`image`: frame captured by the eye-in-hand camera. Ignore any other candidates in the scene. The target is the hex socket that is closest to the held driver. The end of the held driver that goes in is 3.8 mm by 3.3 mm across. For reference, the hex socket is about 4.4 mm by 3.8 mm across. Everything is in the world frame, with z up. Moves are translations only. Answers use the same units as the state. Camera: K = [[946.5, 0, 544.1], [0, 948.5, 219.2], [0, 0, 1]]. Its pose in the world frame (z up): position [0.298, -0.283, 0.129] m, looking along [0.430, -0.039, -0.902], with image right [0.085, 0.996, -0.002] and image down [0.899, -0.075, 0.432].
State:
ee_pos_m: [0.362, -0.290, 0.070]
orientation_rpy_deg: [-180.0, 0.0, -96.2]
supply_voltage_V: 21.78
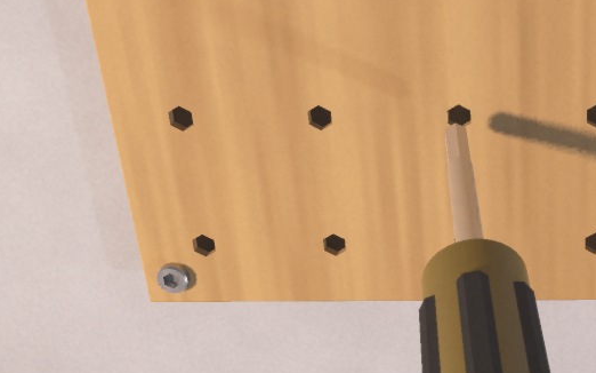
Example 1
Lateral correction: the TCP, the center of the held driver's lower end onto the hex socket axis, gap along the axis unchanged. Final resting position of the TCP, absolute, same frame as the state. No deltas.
[0.362, -0.290, 0.070]

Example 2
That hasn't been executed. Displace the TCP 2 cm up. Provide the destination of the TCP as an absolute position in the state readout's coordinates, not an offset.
[0.362, -0.290, 0.090]
